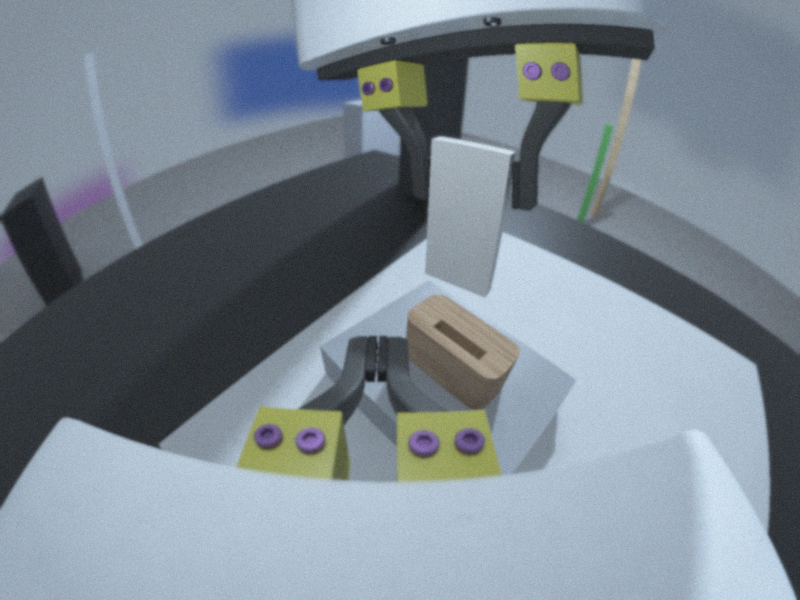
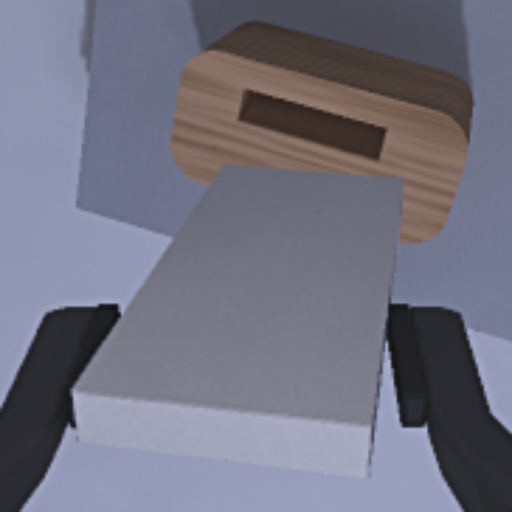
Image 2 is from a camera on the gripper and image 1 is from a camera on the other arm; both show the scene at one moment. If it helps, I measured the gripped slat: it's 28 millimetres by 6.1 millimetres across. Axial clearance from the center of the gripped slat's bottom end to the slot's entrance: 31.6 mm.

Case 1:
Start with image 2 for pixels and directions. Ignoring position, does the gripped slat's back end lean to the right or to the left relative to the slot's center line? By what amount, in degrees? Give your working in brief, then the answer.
Tip at [312, 188]
50 mm back along its center line: [236, 388]
If it were straight, that would be at [206, 378]
The difference has a component of 29.6 px to the right
At about 9.65 px/mm, that's 29.6 / 9.65 = 3.1 mm
Its back end leans asin(3.1 / 50) = 4° that way, so its tip points to the left
Answer: Right, 4°
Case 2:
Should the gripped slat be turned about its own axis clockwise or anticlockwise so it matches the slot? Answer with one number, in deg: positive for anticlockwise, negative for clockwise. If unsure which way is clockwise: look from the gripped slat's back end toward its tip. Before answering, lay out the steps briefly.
Across its tip, its midline runs from [224, 181] to [403, 195]
Matched to the slot, that would run from [225, 165] to [400, 212]
So it's rolled about 11° anticlockwise
Answer: -11
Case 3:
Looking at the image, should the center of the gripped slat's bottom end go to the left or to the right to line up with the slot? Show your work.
Tip at [312, 188], slot at [310, 124]
Gap along the axis ≈ 31.6 mm
Pushed straight in, it lands at [347, 125]
Its miss has a component of 37.2 px to the right
Scale that way ≈ 5.15 px/mm
Offset = 37.2 / 5.15 = 7.2 mm
Answer: Left
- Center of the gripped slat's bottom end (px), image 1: [457, 282]
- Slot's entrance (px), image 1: [459, 339]
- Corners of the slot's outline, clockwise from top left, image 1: [432, 326], [441, 319], [487, 352], [479, 360]
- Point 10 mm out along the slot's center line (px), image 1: [463, 324]
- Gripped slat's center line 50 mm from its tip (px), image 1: [471, 164]
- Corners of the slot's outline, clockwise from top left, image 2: [243, 88], [386, 128], [378, 160], [237, 120]
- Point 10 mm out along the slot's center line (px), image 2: [298, 141]
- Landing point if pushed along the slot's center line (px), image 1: [446, 332]
